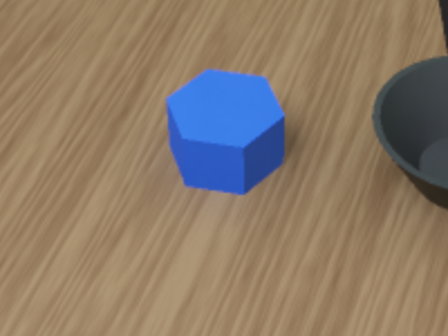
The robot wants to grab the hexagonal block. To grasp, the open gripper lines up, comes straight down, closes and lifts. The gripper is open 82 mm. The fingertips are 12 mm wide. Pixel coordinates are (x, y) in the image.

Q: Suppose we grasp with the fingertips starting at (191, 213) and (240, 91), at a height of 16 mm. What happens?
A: It's held firmly, and lifts cleanly.
